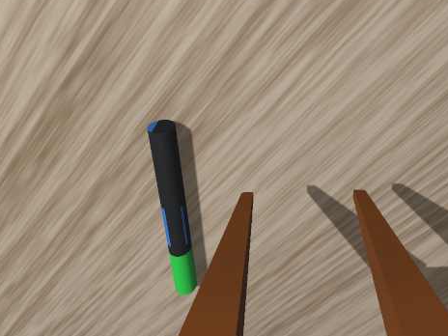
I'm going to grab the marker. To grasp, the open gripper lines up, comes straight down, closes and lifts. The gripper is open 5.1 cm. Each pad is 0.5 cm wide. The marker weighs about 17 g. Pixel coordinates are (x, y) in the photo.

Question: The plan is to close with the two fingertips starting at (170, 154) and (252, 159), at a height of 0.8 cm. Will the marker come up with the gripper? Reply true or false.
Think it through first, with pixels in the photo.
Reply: Way in: a finger hits the marker at (161, 159).
Answer: false
